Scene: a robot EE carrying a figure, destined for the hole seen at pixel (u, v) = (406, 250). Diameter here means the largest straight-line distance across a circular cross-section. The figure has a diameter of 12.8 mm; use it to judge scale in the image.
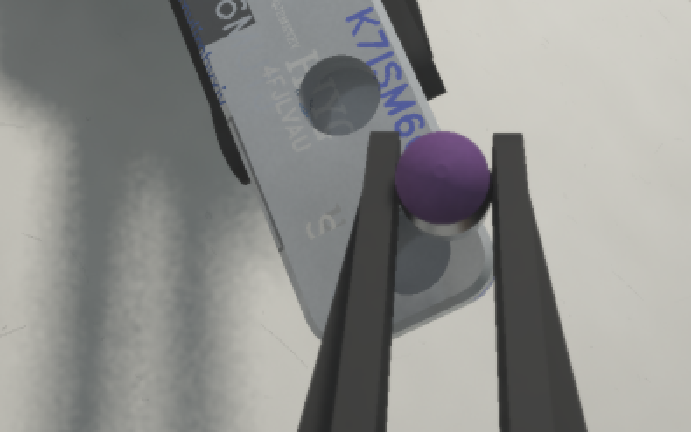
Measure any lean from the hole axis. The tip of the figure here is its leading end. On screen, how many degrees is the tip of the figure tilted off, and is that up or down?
1.9°, up
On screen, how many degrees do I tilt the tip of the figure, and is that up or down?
1.9°, down
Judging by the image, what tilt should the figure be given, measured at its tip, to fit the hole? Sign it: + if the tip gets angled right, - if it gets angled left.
3.7°
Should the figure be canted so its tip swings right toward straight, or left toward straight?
Right
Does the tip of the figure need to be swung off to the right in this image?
Yes.
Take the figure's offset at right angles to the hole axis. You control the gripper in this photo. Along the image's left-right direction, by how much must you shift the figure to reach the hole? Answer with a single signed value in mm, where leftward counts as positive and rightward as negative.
+6.8 mm
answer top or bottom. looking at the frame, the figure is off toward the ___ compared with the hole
top
